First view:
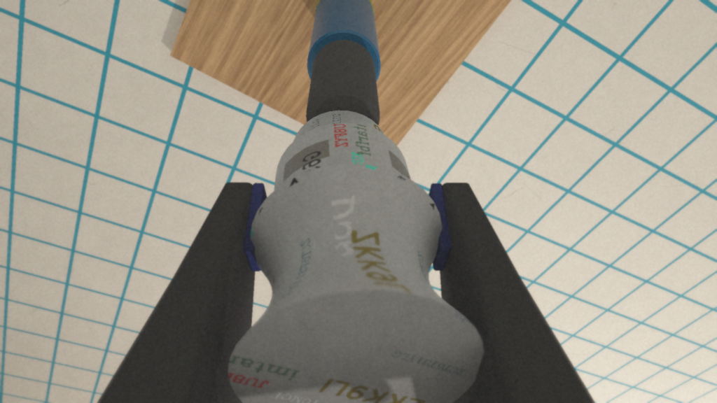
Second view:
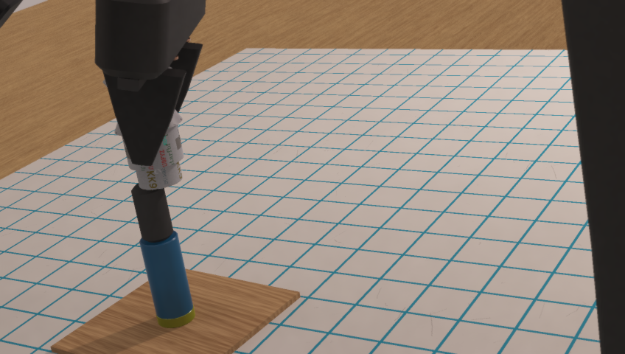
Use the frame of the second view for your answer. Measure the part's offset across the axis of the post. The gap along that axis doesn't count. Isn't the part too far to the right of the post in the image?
Yes
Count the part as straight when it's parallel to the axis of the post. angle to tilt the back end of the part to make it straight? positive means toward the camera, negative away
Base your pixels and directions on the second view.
+3°
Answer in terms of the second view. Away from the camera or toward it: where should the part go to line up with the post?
Away from it
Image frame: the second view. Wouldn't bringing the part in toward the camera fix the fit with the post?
No
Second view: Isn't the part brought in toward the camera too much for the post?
Yes
